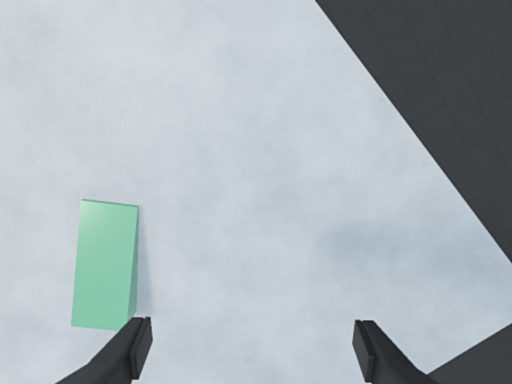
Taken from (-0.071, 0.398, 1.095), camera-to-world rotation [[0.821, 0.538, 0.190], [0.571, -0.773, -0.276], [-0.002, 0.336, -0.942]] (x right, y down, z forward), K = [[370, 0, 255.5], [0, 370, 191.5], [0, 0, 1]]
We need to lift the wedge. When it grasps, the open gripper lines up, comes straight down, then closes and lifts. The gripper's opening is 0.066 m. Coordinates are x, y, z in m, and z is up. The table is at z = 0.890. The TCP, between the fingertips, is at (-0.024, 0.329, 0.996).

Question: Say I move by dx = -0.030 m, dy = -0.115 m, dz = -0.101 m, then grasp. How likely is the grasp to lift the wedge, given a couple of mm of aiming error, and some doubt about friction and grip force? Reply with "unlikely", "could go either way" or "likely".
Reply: unlikely

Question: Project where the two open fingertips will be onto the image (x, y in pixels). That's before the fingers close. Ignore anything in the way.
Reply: (66, 320) and (167, 321)

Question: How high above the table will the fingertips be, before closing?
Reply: 0.005 m
